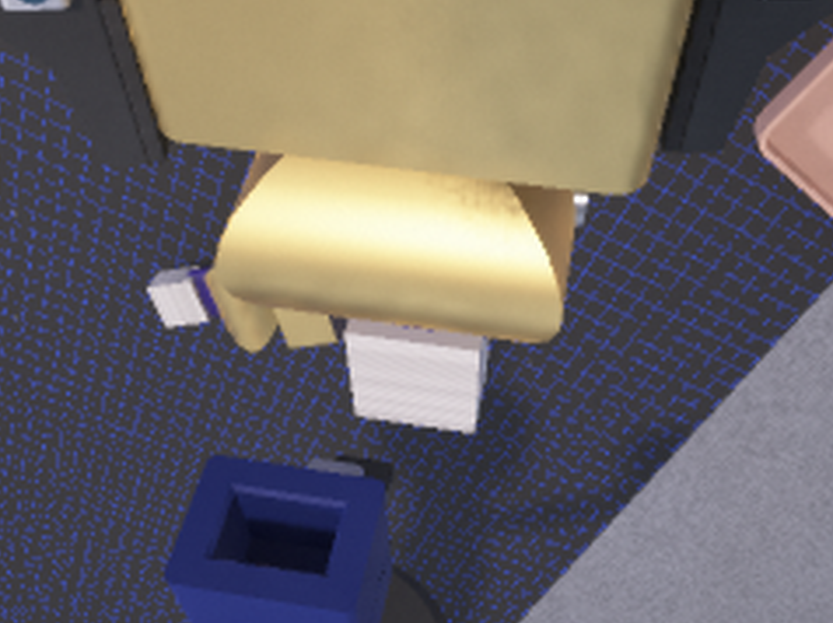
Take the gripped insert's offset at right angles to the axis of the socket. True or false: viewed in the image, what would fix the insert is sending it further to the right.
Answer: False

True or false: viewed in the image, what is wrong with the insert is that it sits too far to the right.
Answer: True

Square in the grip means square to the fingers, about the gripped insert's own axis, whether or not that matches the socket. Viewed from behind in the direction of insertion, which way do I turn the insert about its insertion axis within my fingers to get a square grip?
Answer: Anticlockwise

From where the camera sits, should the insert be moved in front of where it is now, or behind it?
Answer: in front

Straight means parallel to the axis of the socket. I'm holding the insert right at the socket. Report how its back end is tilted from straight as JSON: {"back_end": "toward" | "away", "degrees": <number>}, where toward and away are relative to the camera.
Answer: {"back_end": "toward", "degrees": 2}

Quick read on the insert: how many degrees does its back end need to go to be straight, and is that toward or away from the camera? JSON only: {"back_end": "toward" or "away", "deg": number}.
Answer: {"back_end": "away", "deg": 2}

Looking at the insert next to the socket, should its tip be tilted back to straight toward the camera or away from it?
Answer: Its tip should be tilted back toward the camera.
